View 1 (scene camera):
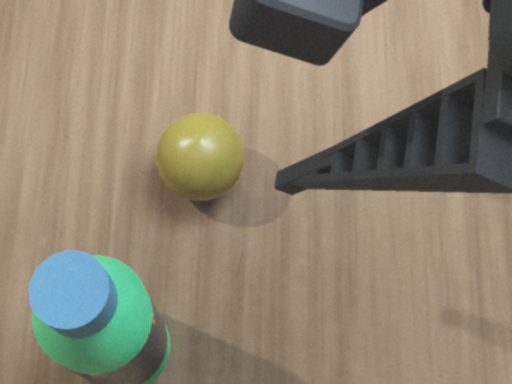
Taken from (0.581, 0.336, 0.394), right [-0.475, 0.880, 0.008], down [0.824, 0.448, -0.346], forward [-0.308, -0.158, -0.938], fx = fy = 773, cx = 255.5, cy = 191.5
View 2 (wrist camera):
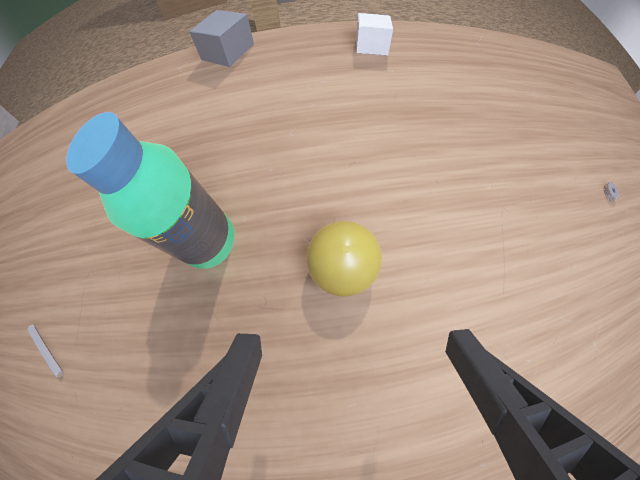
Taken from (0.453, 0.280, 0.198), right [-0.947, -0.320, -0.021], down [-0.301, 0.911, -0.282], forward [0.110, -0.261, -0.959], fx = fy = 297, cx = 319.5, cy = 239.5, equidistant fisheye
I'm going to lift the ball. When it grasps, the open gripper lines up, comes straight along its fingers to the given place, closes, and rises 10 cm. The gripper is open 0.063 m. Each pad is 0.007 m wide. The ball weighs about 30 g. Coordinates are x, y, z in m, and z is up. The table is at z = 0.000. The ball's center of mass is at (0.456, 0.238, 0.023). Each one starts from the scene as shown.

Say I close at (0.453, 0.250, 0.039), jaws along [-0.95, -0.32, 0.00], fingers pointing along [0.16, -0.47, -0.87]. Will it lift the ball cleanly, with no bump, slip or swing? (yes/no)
no

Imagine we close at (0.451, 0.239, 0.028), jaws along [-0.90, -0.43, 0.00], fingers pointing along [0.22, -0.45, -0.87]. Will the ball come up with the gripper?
Yes
